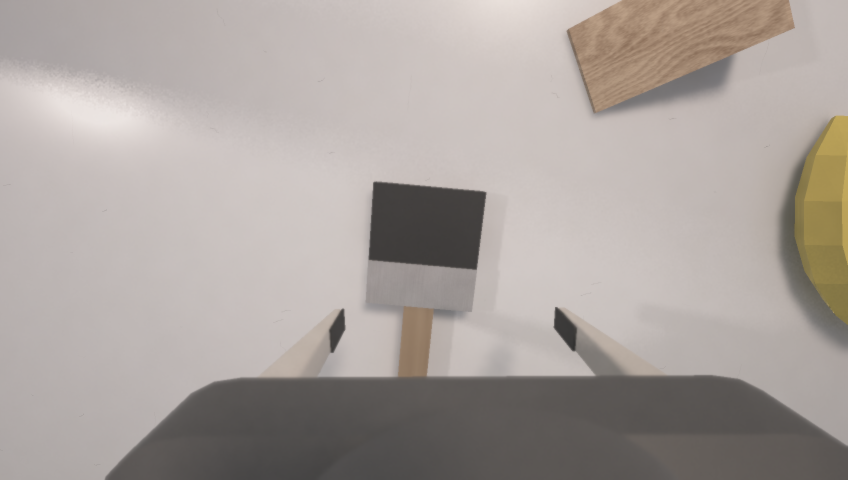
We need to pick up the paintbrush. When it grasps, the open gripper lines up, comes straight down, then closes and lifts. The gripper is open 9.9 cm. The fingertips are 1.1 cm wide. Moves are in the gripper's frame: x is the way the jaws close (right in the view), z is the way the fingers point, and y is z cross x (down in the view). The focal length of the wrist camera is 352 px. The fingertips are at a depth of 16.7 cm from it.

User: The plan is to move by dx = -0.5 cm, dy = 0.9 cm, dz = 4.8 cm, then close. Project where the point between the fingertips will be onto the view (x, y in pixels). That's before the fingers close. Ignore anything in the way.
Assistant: (435, 299)

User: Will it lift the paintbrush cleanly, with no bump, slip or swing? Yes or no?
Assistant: Yes

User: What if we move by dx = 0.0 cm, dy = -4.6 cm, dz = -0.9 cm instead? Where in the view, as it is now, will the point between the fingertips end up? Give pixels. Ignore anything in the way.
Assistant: (450, 224)

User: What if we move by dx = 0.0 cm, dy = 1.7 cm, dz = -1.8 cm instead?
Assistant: (451, 372)
